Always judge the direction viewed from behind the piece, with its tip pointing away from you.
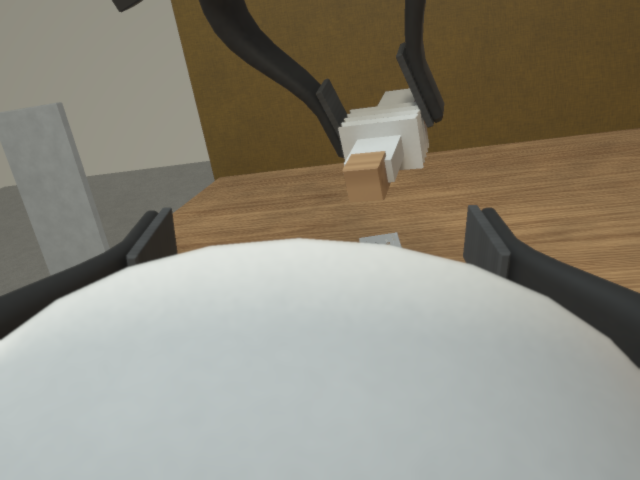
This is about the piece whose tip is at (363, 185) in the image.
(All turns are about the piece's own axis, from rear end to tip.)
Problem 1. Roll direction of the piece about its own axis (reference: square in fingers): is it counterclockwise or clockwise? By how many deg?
Counterclockwise, 15°
